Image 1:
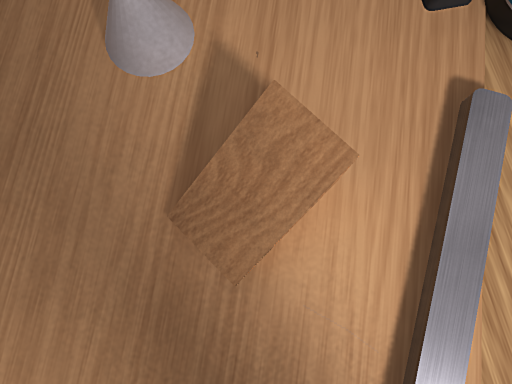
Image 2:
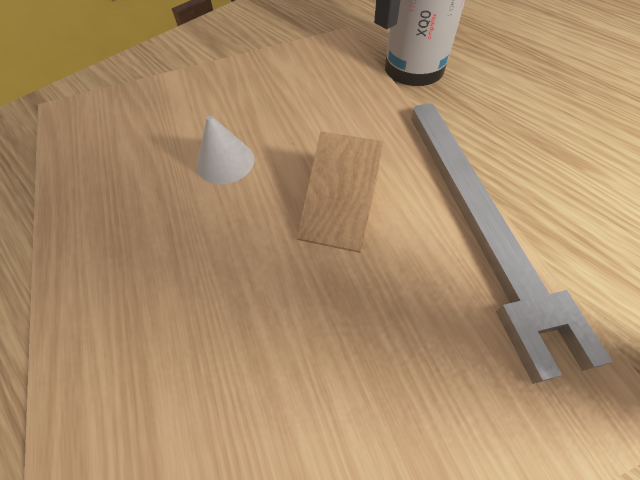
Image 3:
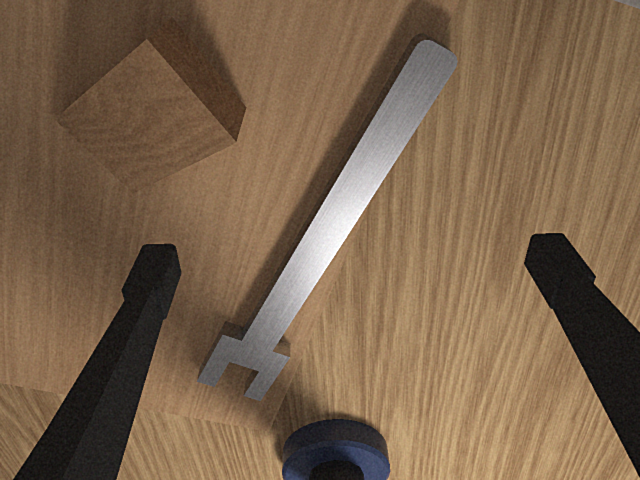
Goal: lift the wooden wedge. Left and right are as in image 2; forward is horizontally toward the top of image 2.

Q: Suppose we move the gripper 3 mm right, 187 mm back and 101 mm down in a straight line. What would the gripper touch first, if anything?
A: Nothing
